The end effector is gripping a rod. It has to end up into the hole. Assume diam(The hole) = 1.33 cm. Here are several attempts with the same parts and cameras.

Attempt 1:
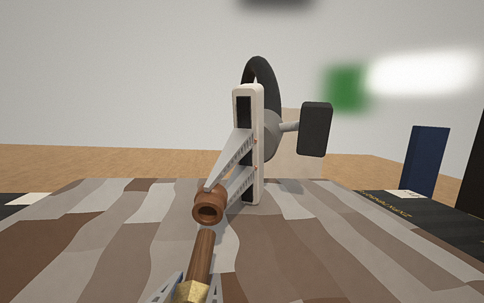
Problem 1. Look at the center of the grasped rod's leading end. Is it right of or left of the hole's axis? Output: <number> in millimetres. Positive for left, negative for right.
-3
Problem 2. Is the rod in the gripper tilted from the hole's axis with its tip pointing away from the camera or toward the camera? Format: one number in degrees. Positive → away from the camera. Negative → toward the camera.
-7
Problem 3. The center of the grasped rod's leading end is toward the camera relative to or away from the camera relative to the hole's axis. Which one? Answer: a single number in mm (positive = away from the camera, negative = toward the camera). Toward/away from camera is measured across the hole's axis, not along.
8
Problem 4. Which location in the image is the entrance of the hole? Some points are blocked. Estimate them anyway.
(207, 214)
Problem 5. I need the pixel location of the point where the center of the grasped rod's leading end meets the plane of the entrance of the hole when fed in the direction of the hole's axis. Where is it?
(209, 223)

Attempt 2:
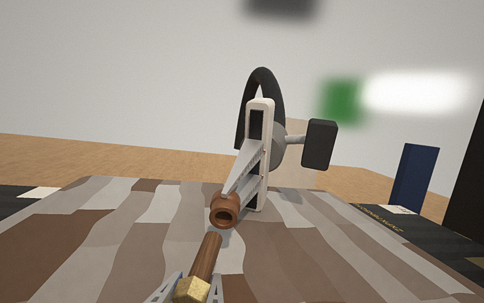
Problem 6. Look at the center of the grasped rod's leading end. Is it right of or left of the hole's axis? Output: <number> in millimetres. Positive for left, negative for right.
4
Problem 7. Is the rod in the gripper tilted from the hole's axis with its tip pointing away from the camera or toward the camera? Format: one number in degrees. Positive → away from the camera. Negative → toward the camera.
-2
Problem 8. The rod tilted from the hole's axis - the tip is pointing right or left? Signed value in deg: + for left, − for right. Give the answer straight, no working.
-8
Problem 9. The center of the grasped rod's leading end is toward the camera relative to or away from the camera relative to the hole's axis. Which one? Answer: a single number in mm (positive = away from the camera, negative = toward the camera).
2
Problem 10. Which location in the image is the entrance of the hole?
(223, 218)
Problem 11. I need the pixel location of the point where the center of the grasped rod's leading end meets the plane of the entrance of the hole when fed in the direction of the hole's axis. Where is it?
(217, 219)
